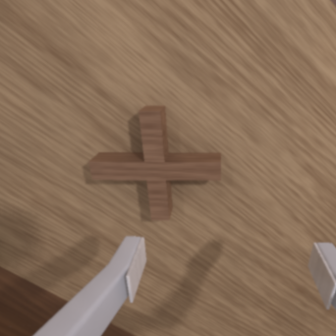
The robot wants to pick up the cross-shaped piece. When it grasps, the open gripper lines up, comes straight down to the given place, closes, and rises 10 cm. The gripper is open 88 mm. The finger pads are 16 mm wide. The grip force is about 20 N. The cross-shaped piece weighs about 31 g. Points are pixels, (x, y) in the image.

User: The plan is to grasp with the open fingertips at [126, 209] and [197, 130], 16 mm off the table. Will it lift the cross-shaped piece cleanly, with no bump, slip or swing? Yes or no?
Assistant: Yes
